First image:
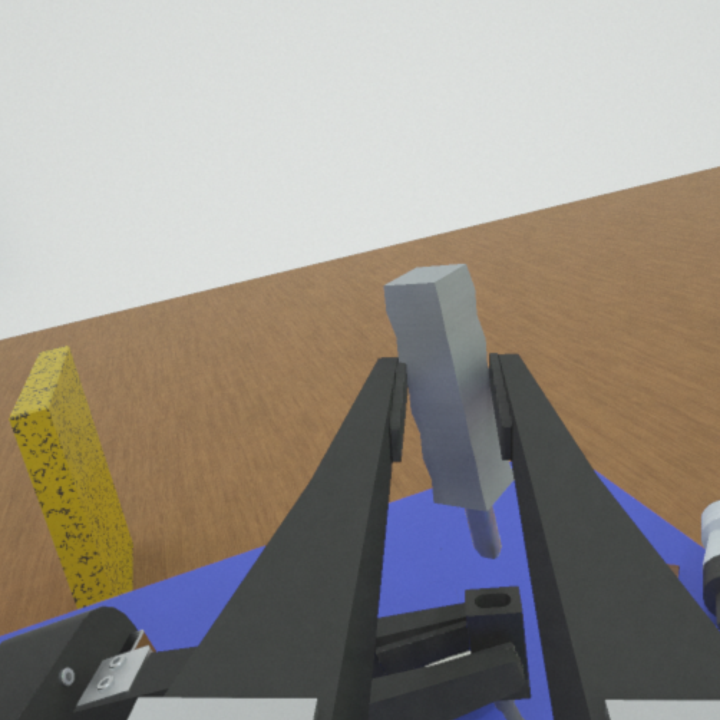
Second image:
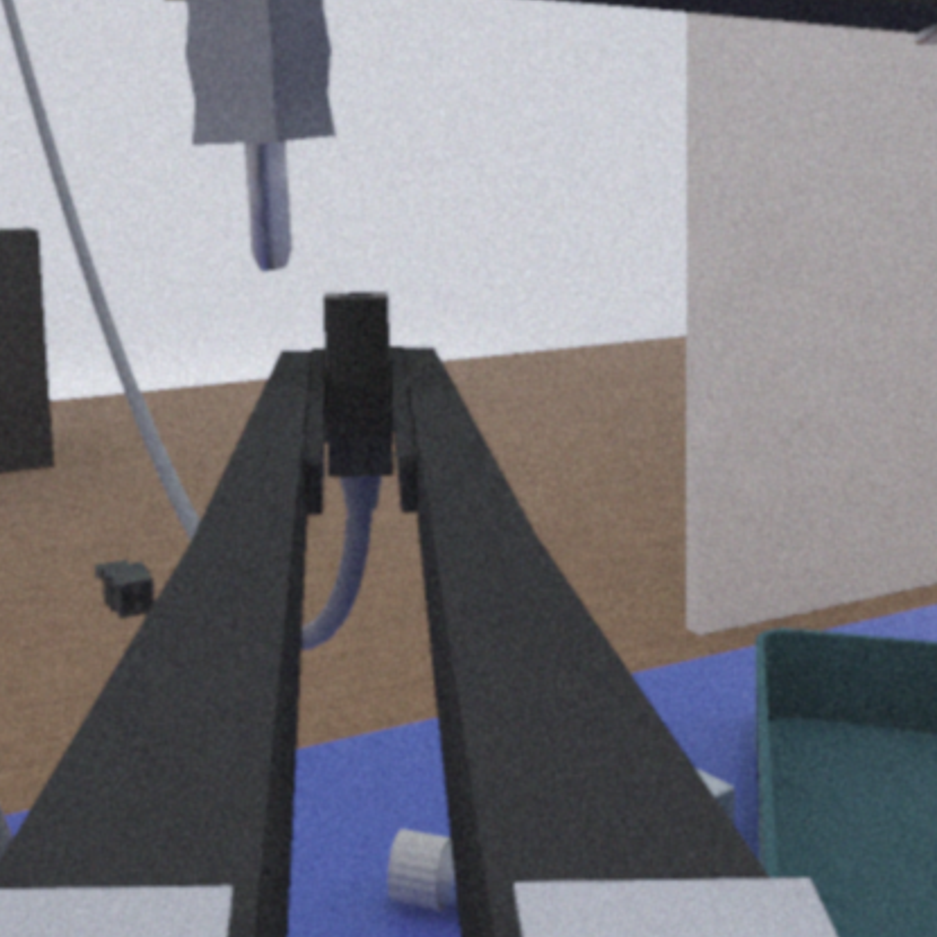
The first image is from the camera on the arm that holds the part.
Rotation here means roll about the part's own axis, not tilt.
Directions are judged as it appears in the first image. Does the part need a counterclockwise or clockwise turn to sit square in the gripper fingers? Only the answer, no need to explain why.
Counterclockwise

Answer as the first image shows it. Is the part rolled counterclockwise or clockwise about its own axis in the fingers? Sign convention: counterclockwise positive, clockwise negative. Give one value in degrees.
-32

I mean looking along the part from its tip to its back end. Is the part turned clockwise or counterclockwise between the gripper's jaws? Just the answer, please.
Counterclockwise

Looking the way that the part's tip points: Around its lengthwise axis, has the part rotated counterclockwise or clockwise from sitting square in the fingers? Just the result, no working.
Clockwise
